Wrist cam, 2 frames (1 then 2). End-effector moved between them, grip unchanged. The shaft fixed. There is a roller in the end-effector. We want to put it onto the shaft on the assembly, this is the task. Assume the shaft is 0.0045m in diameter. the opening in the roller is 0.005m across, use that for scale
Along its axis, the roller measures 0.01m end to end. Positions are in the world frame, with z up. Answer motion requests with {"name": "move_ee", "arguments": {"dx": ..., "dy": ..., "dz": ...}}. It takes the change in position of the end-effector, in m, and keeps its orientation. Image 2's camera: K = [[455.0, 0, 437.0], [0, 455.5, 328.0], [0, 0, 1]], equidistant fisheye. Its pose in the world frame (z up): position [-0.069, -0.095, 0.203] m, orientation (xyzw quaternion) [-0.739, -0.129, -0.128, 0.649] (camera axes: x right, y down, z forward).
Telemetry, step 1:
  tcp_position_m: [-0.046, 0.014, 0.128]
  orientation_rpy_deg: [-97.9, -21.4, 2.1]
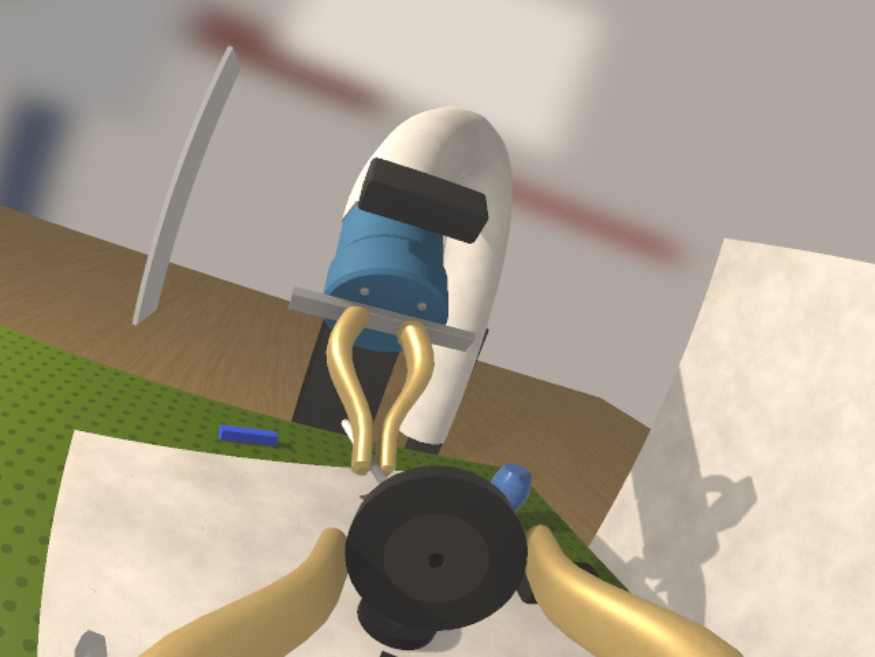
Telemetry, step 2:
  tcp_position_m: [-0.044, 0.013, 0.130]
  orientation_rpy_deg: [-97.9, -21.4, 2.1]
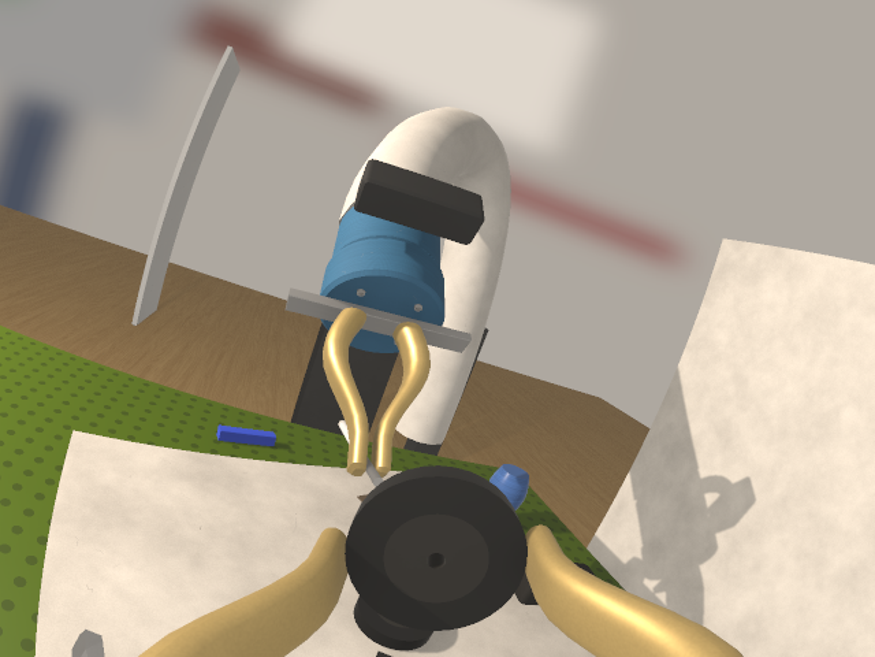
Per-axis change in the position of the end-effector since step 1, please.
[0.002, -0.001, 0.002]
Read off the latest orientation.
[-97.9, -21.4, 2.1]
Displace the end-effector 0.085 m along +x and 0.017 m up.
{"name": "move_ee", "arguments": {"dx": 0.085, "dy": 0.000, "dz": 0.017}}
